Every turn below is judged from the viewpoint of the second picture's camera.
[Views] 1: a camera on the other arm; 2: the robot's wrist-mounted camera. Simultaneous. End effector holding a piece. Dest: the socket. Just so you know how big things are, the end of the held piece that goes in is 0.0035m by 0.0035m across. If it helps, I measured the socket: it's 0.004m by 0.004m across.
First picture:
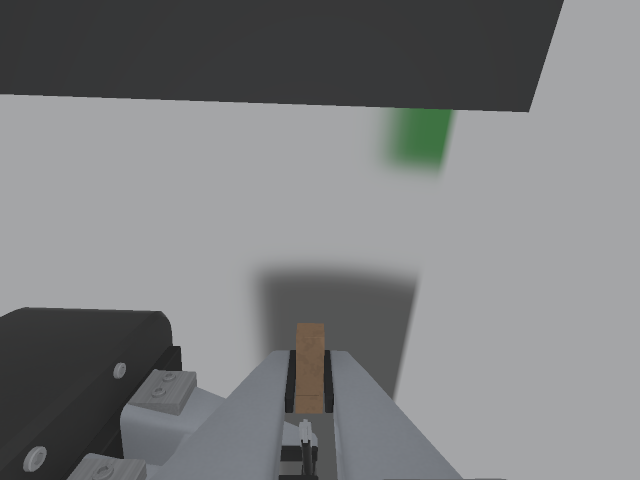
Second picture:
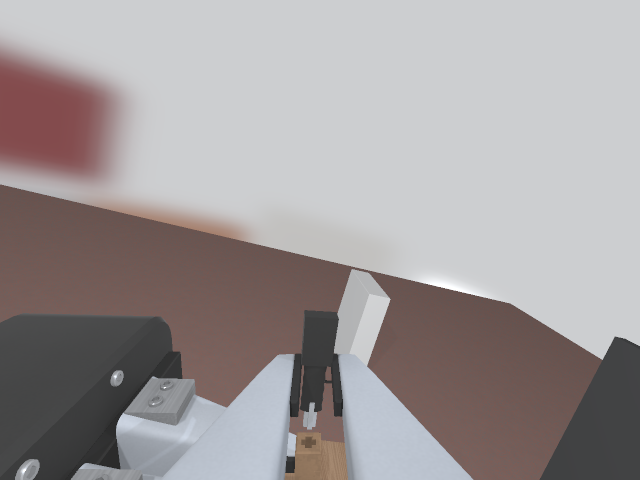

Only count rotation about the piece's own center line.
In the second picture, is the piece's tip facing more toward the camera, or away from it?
away
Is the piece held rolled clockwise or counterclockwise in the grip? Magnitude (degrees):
counterclockwise, 5°
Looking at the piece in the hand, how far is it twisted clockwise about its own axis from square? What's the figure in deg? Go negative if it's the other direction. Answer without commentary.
-5
